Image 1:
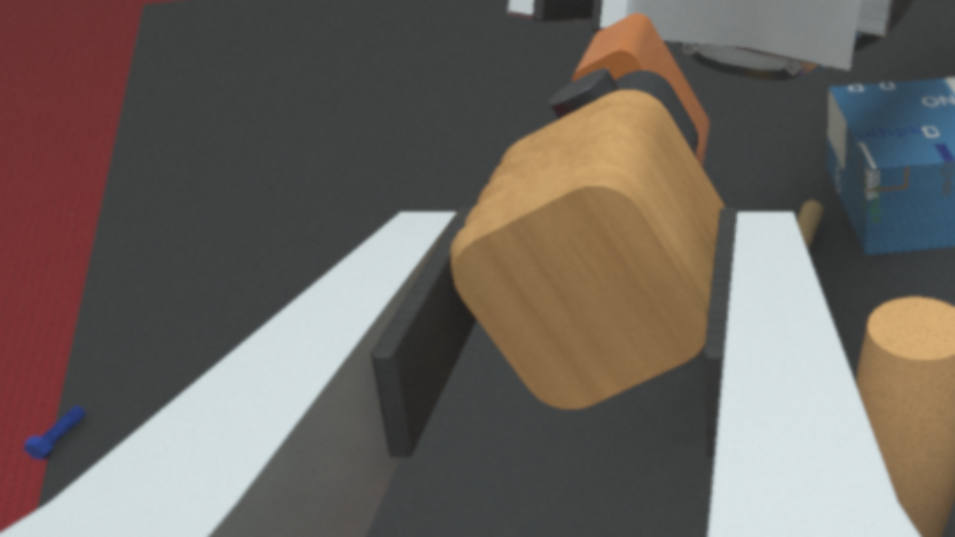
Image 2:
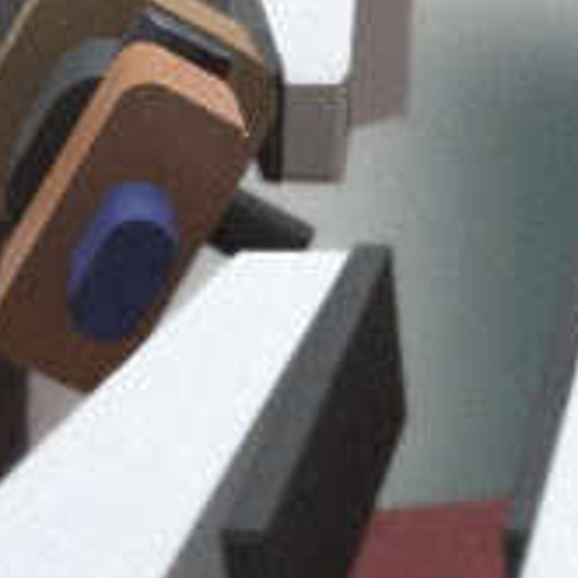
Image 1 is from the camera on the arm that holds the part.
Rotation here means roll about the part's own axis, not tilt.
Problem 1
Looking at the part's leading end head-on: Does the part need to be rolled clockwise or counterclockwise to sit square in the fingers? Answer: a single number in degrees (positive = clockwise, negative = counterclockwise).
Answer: -28
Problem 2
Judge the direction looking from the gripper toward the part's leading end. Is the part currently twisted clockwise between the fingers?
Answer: no
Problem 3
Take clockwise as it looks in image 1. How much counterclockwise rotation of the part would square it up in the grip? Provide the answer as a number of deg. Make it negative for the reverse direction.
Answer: -28
